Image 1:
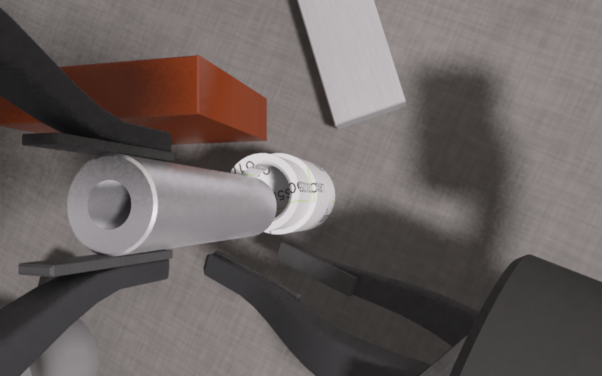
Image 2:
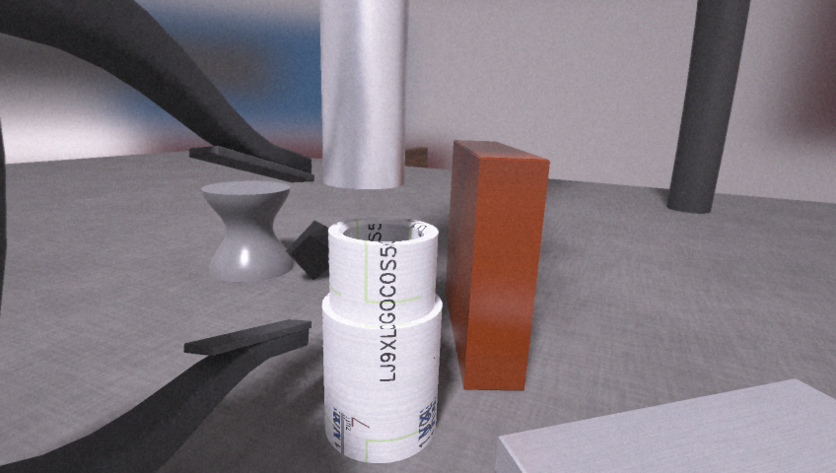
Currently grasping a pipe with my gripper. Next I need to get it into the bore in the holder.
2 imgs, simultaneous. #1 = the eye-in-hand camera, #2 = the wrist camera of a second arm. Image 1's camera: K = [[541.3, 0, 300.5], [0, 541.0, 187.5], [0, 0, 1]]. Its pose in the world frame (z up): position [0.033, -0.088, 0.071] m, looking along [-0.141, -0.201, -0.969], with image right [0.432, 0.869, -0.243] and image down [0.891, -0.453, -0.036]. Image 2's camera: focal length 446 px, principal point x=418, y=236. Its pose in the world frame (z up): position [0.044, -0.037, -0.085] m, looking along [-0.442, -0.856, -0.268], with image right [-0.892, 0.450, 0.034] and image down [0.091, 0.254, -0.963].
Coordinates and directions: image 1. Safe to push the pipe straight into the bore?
No. Shift the pipe 5.2 mm toward the top of the picture and 0.6 mm toward the viewer. Then slide it straight in.
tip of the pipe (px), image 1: x=247, y=206
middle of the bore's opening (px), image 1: x=261, y=192
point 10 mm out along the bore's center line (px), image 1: x=252, y=191
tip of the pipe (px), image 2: x=364, y=182
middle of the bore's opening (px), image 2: x=383, y=229
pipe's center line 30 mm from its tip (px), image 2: x=364, y=55
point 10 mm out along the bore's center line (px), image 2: x=384, y=191
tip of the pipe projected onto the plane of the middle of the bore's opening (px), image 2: x=364, y=228
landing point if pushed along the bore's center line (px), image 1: x=259, y=206
